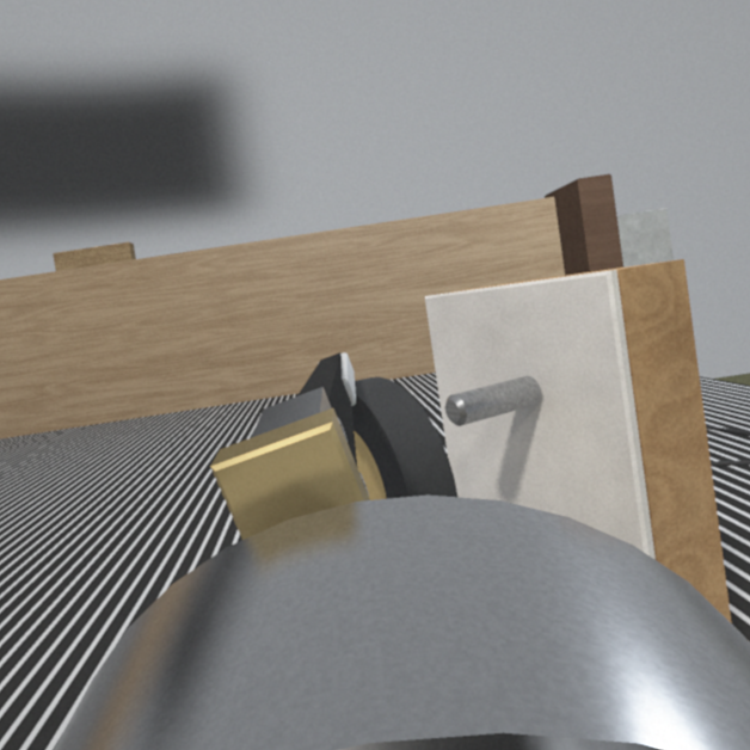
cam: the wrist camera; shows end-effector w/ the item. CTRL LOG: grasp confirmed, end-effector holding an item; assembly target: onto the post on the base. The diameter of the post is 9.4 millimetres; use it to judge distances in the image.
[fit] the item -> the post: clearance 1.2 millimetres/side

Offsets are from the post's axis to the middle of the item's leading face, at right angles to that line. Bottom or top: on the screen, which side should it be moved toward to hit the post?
top

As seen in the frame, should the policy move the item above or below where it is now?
Above
